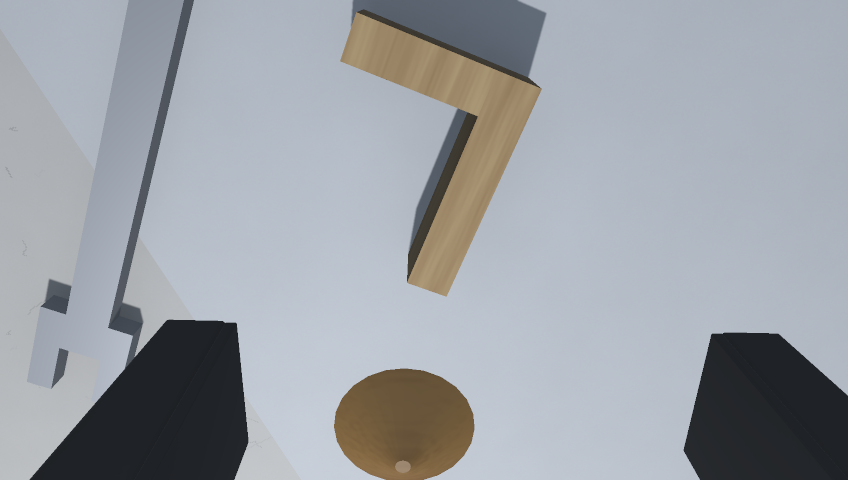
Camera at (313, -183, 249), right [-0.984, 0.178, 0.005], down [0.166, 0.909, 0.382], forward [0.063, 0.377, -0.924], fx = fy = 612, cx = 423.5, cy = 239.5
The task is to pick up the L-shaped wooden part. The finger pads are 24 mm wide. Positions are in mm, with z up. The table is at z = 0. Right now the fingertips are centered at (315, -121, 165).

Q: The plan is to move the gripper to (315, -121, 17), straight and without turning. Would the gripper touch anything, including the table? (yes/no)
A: no

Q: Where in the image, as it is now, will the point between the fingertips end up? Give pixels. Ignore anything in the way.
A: (442, 158)

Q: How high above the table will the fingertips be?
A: 17 mm

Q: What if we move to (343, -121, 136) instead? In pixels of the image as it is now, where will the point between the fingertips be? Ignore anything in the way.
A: (333, 325)

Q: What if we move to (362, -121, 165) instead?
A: (201, 429)

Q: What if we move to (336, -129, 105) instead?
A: (368, 232)

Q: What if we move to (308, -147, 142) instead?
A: (482, 193)
